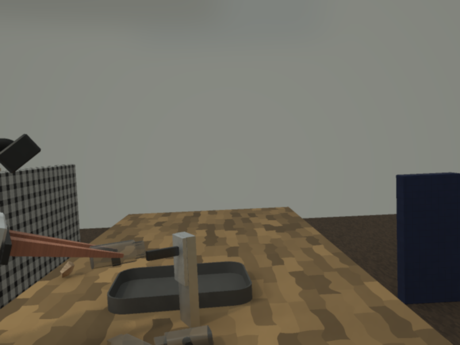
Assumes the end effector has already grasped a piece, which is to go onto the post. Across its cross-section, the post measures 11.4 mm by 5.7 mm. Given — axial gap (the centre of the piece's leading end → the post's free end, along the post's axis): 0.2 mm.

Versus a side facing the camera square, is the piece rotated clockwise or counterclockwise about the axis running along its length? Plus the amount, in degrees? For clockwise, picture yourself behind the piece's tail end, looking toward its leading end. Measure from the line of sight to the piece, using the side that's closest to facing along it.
Unclear from this view: probably between 2 degrees counterclockwise and 33 degrees counterclockwise. I'd look again from closer, or from another side.

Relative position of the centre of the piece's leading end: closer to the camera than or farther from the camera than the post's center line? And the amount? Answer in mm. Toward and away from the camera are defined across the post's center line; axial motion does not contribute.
Can't tell exactly from this view: probably between 1 mm farther and 18 mm farther. A closer look or another angle would help.

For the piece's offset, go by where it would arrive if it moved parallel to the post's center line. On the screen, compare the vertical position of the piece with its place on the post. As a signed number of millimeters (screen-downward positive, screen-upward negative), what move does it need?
+9 mm

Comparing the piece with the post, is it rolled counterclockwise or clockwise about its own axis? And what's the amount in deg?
Can't tell exactly from this view: probably between 16 degrees counterclockwise and 46 degrees counterclockwise. A closer look or another angle would help.

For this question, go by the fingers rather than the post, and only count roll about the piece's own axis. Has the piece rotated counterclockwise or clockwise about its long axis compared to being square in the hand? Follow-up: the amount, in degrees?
Can't tell exactly from this view: somewhere between 12 degrees counterclockwise and 42 degrees counterclockwise. A closer look or another angle would help.

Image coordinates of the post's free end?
[146, 256]

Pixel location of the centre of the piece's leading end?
[143, 249]

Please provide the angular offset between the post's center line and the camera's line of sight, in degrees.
73

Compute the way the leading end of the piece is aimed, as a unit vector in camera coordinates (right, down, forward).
[0.86, -0.07, 0.50]

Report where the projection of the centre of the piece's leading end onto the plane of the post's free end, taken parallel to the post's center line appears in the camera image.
[143, 249]

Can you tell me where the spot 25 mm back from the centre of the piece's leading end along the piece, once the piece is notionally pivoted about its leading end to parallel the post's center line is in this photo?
[123, 252]

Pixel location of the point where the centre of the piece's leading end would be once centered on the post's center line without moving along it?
[146, 256]
